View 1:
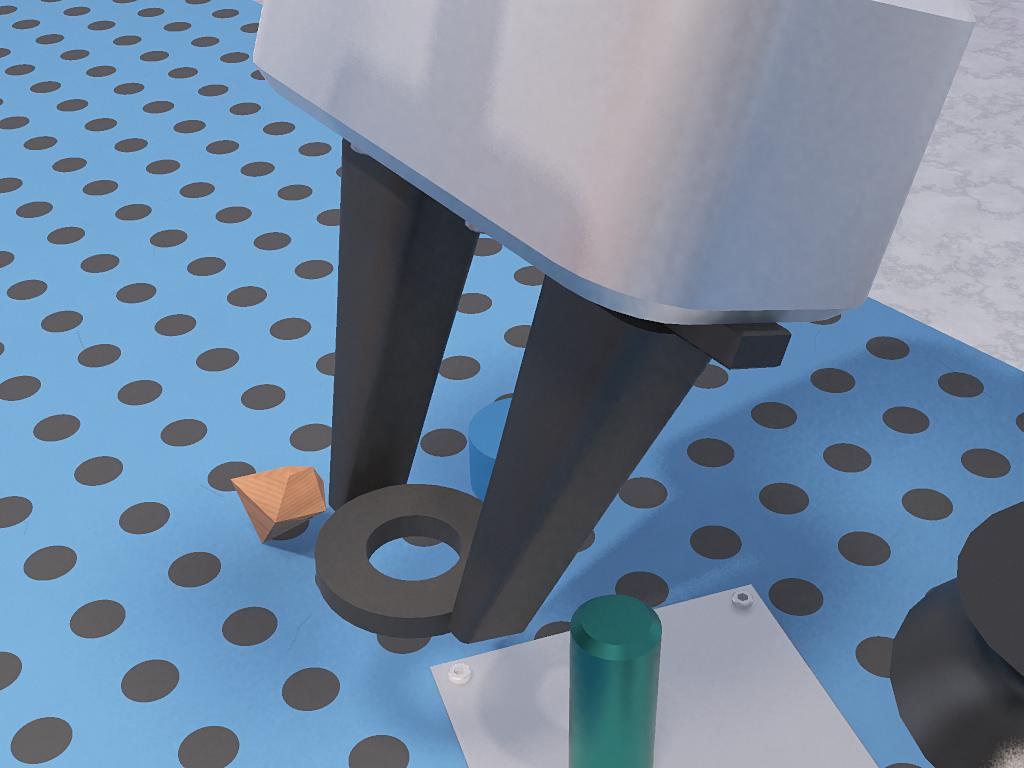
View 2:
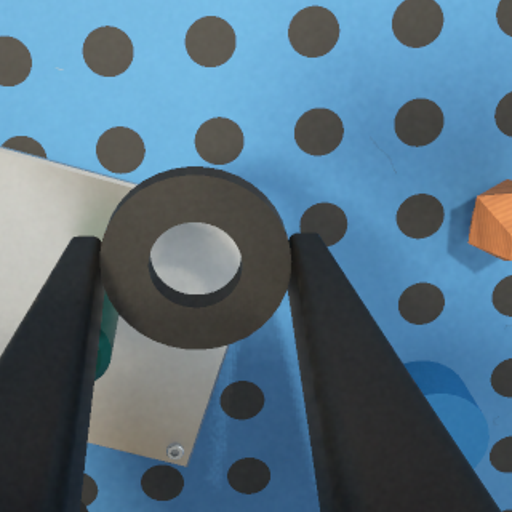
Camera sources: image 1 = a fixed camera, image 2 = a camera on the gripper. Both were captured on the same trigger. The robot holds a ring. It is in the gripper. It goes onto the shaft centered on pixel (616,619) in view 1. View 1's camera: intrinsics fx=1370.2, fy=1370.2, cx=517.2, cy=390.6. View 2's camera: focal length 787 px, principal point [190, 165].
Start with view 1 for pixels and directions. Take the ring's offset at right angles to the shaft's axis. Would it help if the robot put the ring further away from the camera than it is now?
No

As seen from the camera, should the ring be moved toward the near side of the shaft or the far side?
near

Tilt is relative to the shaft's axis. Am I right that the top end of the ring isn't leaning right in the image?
No

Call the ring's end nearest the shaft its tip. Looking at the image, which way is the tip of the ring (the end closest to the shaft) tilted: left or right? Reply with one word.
left

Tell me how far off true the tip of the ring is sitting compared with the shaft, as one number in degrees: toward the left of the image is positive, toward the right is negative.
2°

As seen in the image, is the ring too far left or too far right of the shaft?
Too far left
